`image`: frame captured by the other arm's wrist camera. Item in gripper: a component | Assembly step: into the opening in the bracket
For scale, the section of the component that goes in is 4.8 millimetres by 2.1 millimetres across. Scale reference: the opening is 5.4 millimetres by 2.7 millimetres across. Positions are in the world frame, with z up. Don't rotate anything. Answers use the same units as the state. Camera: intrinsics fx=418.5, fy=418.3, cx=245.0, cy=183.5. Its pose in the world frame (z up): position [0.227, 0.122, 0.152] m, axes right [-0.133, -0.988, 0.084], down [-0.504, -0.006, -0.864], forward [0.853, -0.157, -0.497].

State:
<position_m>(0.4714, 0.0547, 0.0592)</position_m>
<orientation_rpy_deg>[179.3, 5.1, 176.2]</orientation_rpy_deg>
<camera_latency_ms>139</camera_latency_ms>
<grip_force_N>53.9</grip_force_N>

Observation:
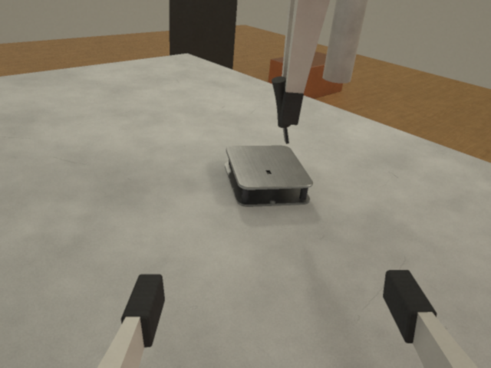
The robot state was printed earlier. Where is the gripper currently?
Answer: (0.4714, 0.0547, 0.0592)
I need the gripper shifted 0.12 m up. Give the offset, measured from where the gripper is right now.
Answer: (0.0000, 0.0000, 0.1200)
